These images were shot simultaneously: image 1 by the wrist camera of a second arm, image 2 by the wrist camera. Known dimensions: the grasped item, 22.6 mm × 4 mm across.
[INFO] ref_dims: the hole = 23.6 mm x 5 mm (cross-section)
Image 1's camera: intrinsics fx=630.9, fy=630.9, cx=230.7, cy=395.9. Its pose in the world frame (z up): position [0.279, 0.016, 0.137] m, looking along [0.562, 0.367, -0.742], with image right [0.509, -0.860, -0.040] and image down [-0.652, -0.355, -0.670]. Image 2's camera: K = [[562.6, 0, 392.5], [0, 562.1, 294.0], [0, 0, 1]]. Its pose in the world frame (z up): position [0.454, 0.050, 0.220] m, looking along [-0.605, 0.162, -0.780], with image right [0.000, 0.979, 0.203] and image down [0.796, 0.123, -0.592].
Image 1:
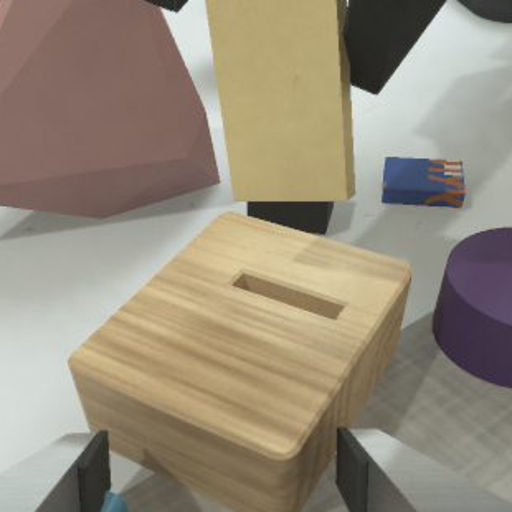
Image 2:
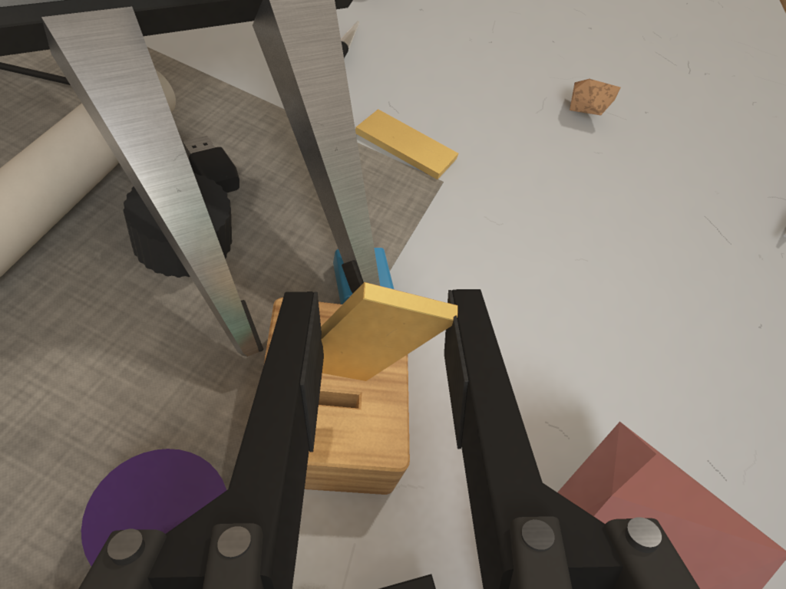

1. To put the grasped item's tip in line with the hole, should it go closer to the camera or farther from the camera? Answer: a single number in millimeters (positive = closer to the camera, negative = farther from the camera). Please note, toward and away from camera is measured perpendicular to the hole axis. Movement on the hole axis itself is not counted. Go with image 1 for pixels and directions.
1.0
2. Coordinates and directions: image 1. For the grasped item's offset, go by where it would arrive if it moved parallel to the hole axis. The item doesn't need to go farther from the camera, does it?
No, it doesn't.
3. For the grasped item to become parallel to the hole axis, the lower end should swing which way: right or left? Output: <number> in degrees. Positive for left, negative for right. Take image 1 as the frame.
8
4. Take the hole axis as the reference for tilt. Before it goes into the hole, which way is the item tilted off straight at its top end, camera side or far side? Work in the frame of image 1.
Far side
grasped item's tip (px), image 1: (292, 198)
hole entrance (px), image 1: (286, 293)
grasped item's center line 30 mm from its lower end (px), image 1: (273, 6)
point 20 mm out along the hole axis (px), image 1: (289, 205)
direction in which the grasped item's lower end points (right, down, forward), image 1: [0.15, 0.85, 0.51]
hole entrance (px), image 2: (323, 397)
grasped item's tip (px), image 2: (330, 368)
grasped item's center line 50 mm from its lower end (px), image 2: (408, 305)
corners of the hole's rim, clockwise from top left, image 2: (286, 386), (359, 393), (359, 407), (284, 400)
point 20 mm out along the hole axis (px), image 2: (330, 366)
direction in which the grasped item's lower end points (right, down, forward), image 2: [-0.43, 0.38, 0.82]
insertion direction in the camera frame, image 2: [-0.20, 0.59, 0.78]
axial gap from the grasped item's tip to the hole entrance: 20.9 mm
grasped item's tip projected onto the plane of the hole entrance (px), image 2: (322, 400)
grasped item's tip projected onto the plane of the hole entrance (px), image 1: (289, 290)
